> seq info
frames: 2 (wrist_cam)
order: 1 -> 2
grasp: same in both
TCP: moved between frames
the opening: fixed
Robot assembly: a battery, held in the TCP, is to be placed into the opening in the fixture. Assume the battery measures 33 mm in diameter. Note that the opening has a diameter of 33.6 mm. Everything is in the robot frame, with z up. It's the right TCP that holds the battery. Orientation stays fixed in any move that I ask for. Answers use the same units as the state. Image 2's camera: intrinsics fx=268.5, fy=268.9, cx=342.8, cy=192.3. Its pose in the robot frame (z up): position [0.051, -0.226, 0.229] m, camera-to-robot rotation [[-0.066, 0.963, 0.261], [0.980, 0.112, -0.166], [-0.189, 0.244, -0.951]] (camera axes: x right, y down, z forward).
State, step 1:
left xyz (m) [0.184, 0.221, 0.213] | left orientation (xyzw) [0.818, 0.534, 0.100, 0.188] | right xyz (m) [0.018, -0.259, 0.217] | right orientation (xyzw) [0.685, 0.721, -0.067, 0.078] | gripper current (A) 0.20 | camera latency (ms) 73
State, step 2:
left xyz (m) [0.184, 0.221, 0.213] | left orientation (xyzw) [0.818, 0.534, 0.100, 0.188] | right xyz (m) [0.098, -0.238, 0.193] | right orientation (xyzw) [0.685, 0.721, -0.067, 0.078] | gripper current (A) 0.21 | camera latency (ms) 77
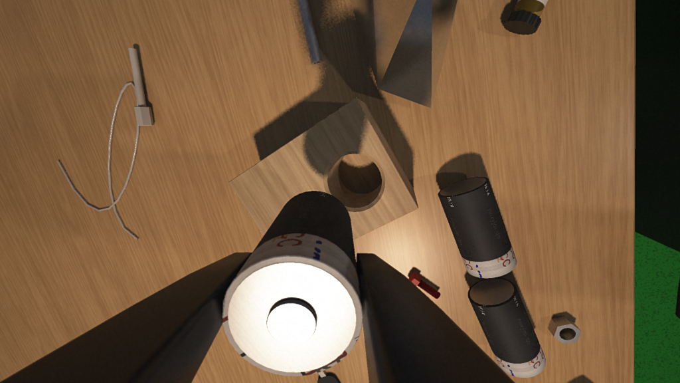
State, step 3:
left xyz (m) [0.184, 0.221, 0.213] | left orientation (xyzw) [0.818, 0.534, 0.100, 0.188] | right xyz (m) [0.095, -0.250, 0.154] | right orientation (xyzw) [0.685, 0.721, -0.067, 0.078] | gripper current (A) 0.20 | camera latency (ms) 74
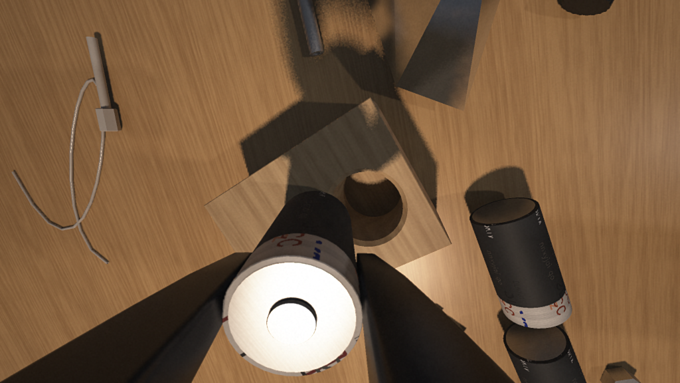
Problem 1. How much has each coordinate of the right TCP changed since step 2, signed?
[-0.003, -0.012, -0.039]

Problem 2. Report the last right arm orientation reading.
[0.685, 0.721, -0.067, 0.078]
